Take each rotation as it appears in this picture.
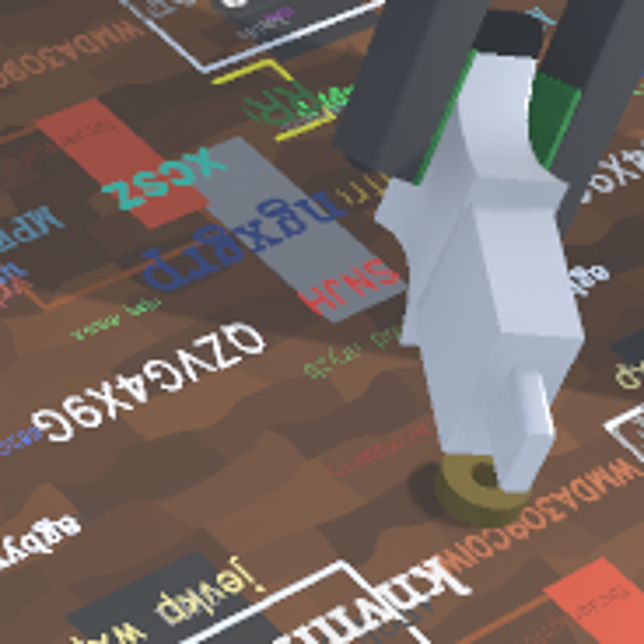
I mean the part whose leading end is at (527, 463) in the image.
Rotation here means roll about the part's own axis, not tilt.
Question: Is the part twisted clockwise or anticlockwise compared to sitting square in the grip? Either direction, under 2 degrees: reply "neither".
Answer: anticlockwise
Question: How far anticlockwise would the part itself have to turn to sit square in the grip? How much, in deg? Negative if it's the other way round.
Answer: -18.6
